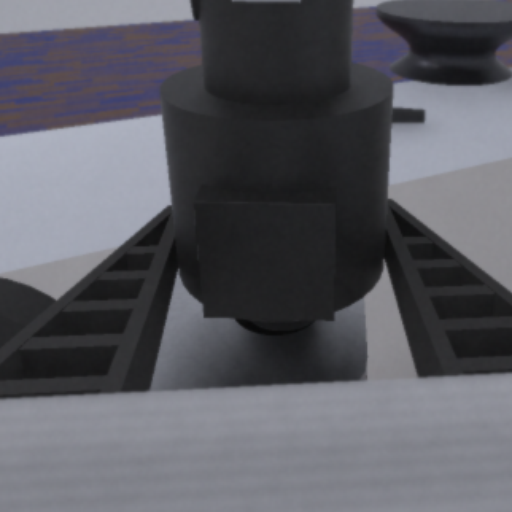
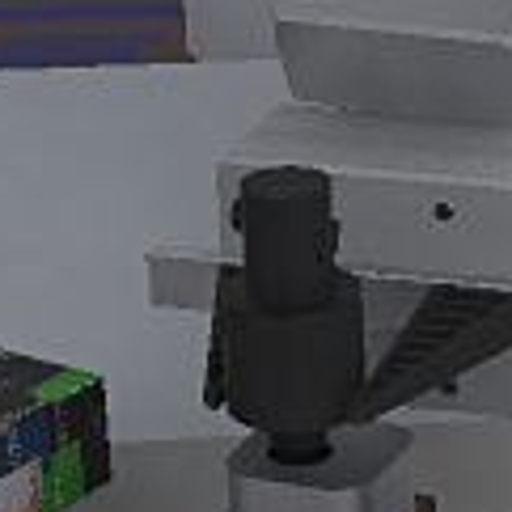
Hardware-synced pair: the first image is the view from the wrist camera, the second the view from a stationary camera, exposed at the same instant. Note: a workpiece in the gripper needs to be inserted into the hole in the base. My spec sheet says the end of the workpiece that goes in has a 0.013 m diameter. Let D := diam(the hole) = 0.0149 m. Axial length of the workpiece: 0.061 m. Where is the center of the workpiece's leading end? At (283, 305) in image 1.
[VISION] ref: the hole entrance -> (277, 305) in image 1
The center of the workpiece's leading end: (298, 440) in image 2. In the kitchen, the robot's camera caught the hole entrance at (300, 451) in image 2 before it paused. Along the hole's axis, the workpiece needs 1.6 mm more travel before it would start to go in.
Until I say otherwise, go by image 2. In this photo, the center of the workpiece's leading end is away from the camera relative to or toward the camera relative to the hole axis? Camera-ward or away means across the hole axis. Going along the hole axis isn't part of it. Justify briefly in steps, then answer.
Image 2: lower end at (298, 440), hole at (300, 451)
Image 1: lower end at (283, 305), hole at (277, 305)
Let g be the gap along the axis, d the offset away from image 2's camera, and s the offset to the right in image 2
s ≈ -0.2 mm
In image 2 it looks 2.5 mm out along the axis: 0.9 g + 0.43 d = 2.5
In image 1 it looks 0.0 mm out along the axis: 0.8 g - 0.57 d - 0.2 s = 0.0
Solving: g = 1.6 mm, d = 2.4 mm
Final answer: Away
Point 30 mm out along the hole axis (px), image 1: (271, 133)
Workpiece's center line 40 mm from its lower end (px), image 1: (277, 57)
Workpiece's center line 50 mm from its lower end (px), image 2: (288, 231)
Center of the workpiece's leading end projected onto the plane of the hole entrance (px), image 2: (299, 447)
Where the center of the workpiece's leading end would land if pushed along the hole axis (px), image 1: (283, 313)
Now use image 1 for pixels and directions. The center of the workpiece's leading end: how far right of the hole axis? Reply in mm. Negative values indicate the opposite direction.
1.1
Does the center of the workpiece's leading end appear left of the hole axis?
No
